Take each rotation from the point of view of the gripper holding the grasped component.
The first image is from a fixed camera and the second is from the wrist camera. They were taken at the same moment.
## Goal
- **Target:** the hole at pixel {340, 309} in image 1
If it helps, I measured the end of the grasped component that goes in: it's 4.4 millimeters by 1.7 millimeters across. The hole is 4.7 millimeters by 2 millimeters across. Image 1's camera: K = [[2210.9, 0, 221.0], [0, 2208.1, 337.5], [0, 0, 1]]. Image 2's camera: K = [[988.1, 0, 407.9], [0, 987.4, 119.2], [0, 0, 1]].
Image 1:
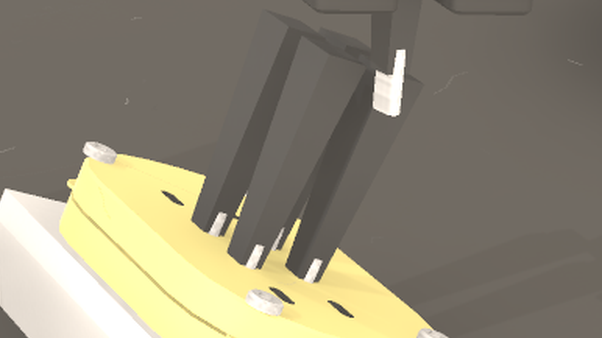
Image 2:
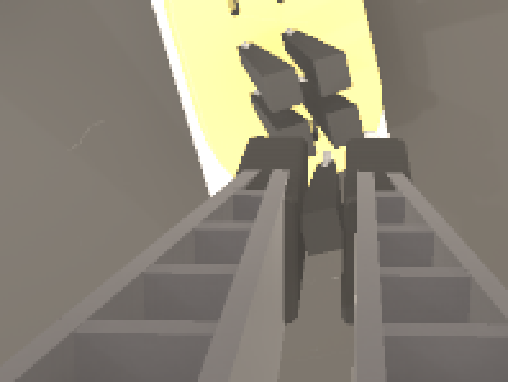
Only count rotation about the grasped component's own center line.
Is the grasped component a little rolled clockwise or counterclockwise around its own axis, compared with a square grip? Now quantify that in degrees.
counterclockwise, 15 degrees
